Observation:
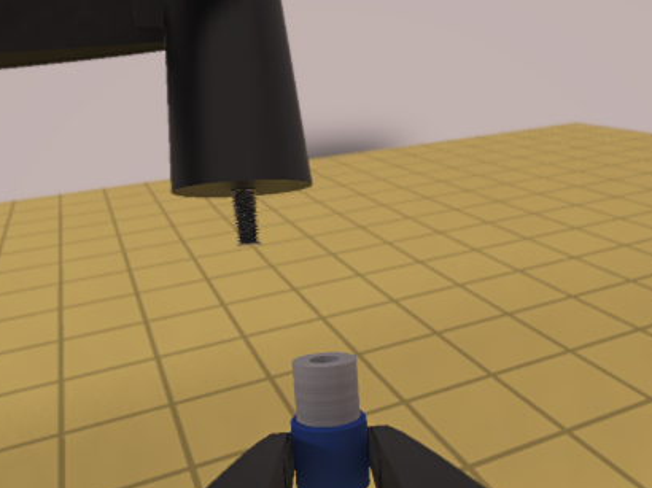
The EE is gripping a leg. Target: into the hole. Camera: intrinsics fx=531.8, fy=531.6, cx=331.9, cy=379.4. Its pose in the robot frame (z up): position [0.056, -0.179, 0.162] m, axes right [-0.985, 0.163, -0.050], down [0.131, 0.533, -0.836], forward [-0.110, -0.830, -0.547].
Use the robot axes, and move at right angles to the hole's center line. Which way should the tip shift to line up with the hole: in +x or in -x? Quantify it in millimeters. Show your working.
Move right ≈ 14.5 mm, along [-1.00, 0.05, -0.02]
Move away from the camera ≈ -13.4 mm, along [-0.05, -0.95, -0.31]
x: 14.5 × -1.0 + -13.4 × -0.05 = -13.8 mm
Final answer: -x, 13.8 mm
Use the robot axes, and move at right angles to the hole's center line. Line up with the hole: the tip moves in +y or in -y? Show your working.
Move right ≈ 14.5 mm, along [-1.00, 0.05, -0.02]
Move away from the camera ≈ -13.4 mm, along [-0.05, -0.95, -0.31]
y: 14.5 × 0.05 + -13.4 × -0.95 = 13.5 mm
Final answer: +y
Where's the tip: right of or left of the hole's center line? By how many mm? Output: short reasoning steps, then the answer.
Tip at [249, 245], hole at [324, 359]
Gap along the axis ≈ 25.3 mm
Pushed straight in, it lands at [260, 352]
Its miss has a component of 62.8 px left
Scale that way ≈ 4.34 px/mm
Offset = 62.8 / 4.34 = 14.5 mm
Final answer: left, 14.5 mm
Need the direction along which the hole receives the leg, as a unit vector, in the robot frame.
[0.03, 0.31, -0.95]
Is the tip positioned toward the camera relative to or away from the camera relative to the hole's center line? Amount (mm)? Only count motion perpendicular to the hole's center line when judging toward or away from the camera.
away, 13.4 mm
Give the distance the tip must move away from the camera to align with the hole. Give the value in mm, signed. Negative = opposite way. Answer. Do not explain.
-13.4
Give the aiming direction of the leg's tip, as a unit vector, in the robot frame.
[0.03, 0.33, -0.94]
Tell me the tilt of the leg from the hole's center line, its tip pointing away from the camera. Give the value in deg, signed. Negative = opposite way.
-1
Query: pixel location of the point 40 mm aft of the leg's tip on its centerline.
[228, 50]
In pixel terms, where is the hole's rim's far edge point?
[322, 356]
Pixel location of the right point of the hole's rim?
[339, 358]
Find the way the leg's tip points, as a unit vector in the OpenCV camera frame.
[0.07, 0.97, 0.24]
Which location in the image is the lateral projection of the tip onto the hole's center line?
[315, 240]
